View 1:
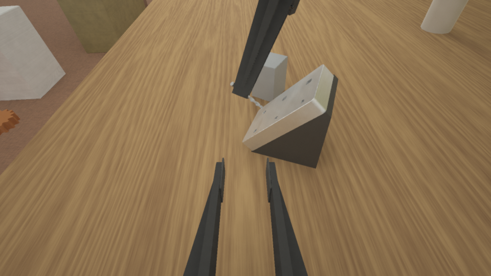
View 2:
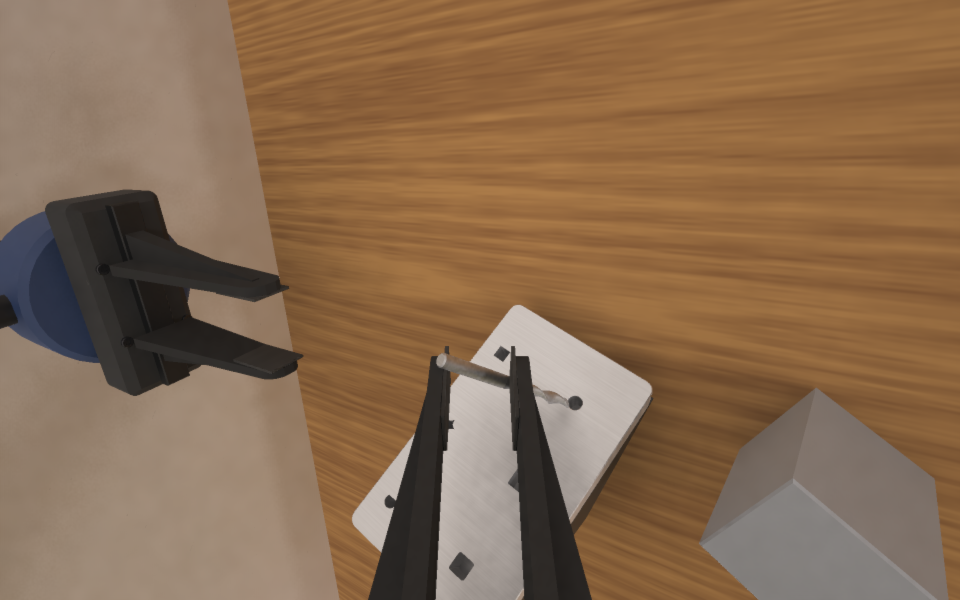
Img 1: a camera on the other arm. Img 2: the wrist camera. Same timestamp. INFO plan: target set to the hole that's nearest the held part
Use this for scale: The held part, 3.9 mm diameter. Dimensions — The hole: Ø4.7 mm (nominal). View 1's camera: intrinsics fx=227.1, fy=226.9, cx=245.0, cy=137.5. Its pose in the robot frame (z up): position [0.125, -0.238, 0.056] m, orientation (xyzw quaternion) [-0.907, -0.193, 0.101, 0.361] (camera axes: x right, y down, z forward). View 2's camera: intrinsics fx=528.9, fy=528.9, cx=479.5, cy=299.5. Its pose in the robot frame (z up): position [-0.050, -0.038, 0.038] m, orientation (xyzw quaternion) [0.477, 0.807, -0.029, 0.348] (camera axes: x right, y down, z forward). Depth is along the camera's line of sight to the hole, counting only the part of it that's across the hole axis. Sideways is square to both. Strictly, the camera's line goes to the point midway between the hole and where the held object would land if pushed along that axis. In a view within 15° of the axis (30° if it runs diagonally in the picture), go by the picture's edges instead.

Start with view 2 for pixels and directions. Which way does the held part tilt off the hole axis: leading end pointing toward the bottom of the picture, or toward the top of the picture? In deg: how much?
Down, 2°

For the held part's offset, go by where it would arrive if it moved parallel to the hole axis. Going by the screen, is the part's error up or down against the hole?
The error is down on the screen.

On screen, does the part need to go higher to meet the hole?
Yes

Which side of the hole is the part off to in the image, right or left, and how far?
Left, 2.6 mm

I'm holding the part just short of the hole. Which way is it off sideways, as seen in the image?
Left.

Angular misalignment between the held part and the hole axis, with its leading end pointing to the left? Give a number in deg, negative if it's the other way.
-35

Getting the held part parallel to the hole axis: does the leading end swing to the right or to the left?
Left

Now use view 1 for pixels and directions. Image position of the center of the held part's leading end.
[261, 107]

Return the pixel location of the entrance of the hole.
[264, 112]

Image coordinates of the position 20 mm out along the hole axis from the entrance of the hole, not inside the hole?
[251, 99]

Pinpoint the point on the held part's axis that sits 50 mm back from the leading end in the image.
[232, 84]

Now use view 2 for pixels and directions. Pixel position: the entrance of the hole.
[575, 402]

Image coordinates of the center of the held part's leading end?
[566, 402]

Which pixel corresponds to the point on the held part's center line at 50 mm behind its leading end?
[442, 360]

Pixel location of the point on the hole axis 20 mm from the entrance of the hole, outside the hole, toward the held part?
[571, 385]

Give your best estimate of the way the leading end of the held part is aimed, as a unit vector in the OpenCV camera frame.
[0.73, 0.33, 0.60]

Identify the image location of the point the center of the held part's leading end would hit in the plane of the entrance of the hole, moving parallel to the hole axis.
[567, 407]

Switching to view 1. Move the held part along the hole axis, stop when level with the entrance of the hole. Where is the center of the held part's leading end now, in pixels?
[265, 111]

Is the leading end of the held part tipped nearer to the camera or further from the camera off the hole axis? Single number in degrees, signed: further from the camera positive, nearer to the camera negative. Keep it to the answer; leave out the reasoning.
35
